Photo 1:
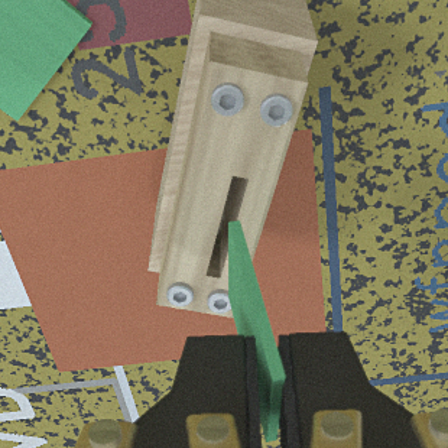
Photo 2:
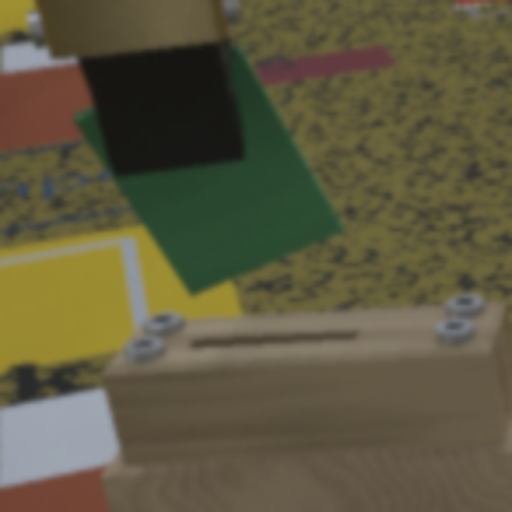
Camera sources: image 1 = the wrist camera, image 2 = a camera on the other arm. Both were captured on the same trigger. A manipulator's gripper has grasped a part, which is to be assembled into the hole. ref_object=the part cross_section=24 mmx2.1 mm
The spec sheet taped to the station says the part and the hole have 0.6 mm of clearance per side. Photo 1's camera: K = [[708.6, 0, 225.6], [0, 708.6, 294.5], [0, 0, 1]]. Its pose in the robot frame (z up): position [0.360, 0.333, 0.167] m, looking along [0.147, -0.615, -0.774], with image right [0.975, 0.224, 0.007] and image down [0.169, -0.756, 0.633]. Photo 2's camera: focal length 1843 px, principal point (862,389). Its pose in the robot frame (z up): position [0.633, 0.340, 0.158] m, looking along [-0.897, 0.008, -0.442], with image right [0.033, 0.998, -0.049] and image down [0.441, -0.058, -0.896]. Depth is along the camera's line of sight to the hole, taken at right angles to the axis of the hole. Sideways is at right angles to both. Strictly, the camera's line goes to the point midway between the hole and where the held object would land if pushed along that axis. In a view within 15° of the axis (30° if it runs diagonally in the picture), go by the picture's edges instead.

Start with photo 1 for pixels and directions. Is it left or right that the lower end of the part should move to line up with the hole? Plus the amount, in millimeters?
left, 1.4 mm
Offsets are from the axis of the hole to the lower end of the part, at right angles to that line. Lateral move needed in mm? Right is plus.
-1.4 mm
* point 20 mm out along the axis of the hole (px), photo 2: (248,214)
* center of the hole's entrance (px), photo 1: (226,229)
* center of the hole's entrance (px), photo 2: (274,339)
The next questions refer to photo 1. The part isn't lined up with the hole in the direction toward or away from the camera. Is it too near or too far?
Too near
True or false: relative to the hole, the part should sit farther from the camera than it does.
True
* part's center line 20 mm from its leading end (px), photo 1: (258,351)
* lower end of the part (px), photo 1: (233,261)
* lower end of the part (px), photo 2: (267,261)
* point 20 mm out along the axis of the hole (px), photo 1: (226,291)
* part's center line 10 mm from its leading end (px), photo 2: (235,208)
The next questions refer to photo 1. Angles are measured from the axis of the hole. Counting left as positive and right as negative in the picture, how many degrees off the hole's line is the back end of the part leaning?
-11°
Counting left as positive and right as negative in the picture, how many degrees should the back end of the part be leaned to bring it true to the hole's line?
11°
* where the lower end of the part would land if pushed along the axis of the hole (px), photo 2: (284,341)
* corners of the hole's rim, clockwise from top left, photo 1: (232,175), (248,179), (220,278), (205,275)
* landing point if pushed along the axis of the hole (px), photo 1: (232,223)
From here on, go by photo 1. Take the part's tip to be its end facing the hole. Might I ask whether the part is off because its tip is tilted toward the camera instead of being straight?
Yes
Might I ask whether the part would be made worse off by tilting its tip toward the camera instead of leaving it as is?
Yes
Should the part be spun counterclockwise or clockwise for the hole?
Clockwise
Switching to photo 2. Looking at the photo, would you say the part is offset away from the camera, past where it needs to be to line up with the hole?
No
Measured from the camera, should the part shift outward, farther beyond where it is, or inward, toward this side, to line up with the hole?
Outward
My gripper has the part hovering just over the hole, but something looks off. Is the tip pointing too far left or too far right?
Too far right.
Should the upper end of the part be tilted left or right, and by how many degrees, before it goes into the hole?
Right, 17 degrees
